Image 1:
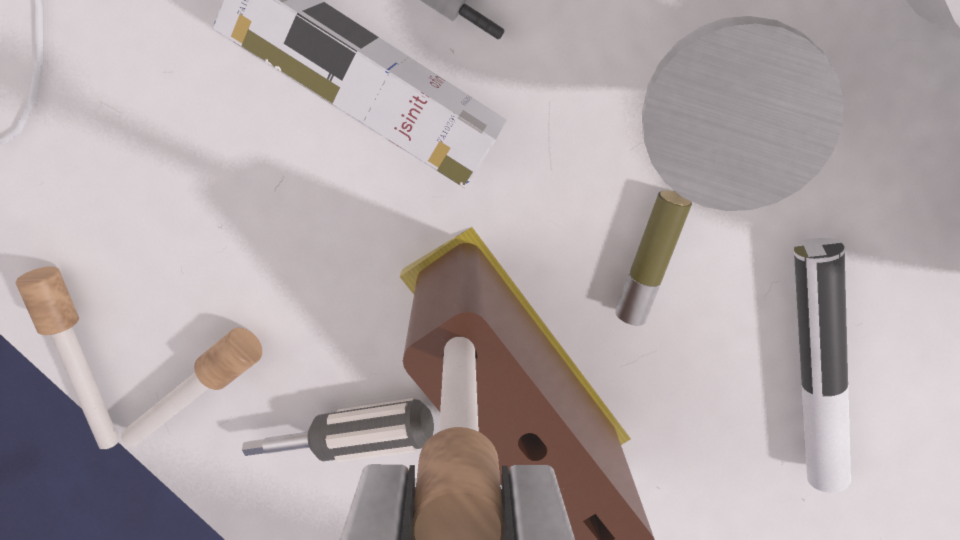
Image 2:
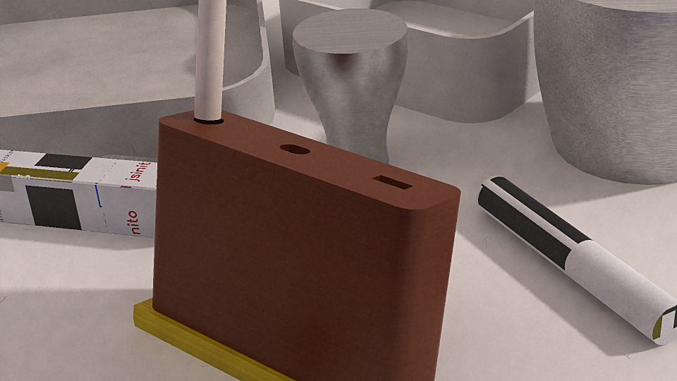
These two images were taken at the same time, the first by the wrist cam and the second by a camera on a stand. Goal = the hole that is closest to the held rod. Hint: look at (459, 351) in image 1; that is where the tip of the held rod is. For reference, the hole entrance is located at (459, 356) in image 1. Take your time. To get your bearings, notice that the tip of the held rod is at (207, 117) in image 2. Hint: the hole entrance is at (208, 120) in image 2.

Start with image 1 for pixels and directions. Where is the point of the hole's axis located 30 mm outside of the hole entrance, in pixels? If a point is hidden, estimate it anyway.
(459, 414)
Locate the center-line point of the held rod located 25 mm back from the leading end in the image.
(459, 391)
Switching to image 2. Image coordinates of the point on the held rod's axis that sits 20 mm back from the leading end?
(210, 51)
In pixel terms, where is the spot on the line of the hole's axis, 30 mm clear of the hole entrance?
(214, 20)
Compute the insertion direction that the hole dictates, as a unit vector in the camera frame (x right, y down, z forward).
[-0.09, 0.94, 0.34]
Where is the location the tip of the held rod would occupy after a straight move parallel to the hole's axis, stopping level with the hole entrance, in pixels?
(207, 118)
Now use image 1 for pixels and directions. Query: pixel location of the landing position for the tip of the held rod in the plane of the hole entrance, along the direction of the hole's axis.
(459, 350)
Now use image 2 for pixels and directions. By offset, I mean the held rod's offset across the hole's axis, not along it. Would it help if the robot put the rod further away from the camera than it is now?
No
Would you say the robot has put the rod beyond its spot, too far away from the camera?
Yes
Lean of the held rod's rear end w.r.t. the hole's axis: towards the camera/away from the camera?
Away
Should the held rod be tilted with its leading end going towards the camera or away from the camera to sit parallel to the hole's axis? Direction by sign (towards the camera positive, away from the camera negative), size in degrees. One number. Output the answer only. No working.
-4
